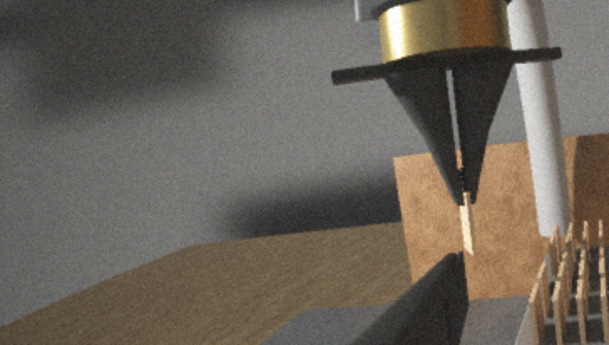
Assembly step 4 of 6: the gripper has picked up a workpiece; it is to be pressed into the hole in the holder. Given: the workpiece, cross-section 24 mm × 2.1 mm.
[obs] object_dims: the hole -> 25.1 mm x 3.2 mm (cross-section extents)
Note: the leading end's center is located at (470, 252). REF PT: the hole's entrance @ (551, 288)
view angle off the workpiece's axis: 78°
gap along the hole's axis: 23 mm
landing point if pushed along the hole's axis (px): (476, 294)
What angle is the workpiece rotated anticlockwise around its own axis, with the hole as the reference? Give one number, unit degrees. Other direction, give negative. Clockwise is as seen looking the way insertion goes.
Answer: 23
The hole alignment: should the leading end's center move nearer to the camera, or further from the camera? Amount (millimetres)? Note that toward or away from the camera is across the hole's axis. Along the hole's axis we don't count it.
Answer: Hard to tell from this view: probably between 9 mm nearer and 3 mm further. A closer look or another angle would help.
